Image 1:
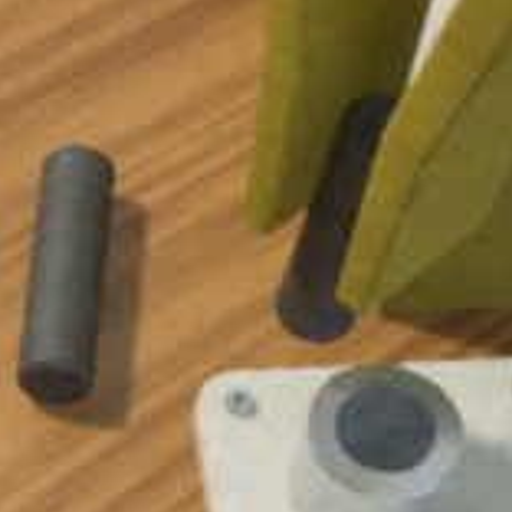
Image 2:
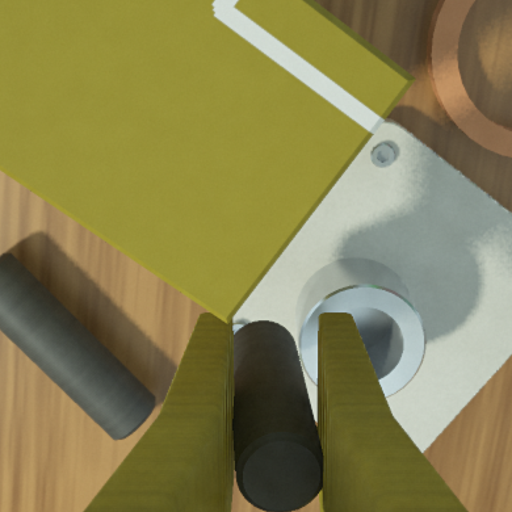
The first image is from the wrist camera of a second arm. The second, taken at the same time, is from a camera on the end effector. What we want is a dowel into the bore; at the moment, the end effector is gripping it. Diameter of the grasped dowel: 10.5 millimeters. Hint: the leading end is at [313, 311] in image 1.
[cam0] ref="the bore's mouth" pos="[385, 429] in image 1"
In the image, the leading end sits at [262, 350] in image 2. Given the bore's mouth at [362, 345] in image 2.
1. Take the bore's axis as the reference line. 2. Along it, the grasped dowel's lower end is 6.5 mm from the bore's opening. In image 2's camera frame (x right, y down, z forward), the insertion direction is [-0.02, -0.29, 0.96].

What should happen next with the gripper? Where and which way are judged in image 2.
Swing the dowel's rear end 3° left, pivoting on its leading end. Shift the dowel 16 mm right and 4 mm to the far side. Then guide it straight in.
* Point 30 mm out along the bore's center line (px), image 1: [437, 287]
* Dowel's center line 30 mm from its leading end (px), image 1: [371, 167]
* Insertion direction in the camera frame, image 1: [-0.03, 0.44, 0.90]
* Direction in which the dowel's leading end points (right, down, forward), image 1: [-0.08, 0.41, 0.91]
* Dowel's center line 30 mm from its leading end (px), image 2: [276, 445]
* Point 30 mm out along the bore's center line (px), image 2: [386, 435]
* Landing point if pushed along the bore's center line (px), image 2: [262, 334]
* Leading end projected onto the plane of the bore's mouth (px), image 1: [305, 341]
